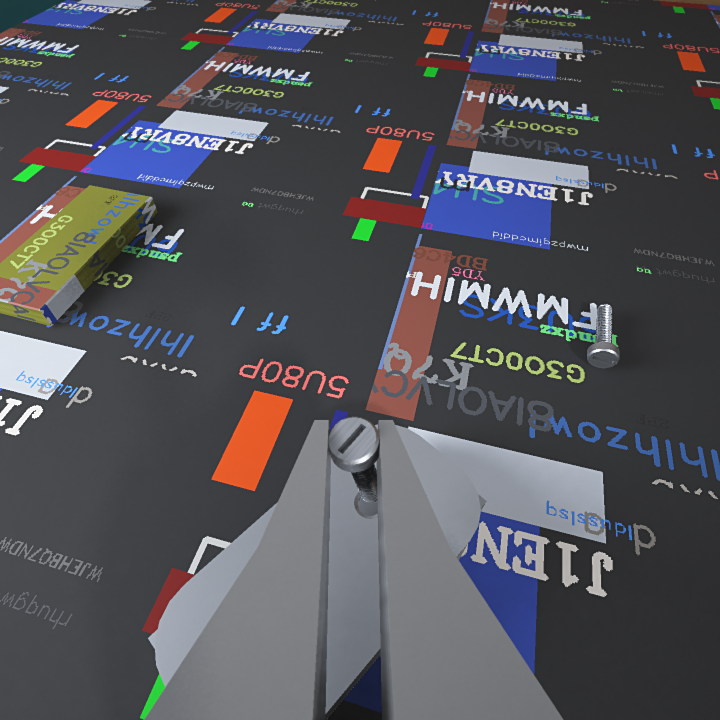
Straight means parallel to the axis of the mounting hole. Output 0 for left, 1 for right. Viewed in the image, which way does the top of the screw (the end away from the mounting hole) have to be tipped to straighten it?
1

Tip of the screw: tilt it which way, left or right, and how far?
10° to the left

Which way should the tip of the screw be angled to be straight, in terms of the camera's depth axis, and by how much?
Toward the camera, 2°

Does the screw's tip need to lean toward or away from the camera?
It needs to lean toward the camera.

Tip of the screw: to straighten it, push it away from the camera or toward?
Toward

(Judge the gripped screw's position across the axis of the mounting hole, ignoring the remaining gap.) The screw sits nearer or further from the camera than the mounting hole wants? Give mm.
Nearer, 4 mm.

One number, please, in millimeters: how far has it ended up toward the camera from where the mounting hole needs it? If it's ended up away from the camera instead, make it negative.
+4 mm
